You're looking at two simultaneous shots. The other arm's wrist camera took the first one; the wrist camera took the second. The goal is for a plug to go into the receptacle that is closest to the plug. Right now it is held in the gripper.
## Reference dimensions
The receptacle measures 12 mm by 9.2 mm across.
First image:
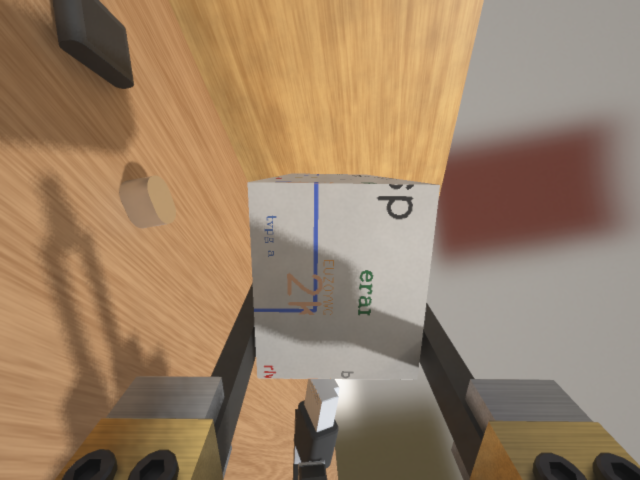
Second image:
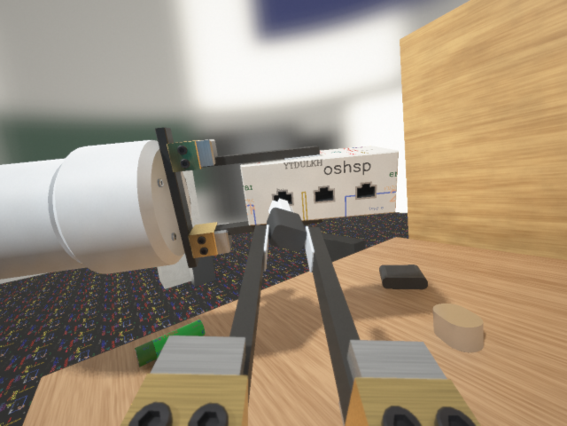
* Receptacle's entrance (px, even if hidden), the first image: [320, 328]
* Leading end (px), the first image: [323, 385]
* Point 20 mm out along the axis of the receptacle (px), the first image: [319, 377]
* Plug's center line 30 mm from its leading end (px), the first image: [313, 442]
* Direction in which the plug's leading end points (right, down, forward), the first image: [0.13, -0.93, -0.35]
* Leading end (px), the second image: [279, 208]
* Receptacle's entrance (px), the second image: [282, 199]
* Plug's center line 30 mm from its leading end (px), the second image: [287, 233]
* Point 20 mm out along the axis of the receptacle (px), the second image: [283, 208]
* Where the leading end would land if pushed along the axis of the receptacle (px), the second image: [280, 198]
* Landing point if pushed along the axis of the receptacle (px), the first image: [324, 331]
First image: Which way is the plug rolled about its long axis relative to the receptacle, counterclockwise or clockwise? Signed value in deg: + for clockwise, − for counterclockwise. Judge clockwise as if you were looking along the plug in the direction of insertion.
26
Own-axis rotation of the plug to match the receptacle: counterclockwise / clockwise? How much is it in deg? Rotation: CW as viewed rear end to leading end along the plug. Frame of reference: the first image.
Counterclockwise, 26°
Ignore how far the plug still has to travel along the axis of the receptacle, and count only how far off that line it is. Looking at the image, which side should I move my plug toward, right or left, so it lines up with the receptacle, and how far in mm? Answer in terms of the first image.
Left, 1.3 mm
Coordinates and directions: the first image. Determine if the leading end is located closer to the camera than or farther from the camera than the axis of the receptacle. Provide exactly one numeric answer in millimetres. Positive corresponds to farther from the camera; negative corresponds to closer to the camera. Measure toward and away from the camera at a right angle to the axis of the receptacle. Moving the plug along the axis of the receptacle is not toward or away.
-1.8
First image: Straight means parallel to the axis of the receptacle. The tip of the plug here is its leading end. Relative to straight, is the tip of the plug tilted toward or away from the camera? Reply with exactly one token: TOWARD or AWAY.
TOWARD
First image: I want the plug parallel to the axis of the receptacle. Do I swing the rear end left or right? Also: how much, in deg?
Right, 7°
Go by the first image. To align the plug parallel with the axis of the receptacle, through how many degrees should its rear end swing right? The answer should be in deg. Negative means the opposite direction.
7
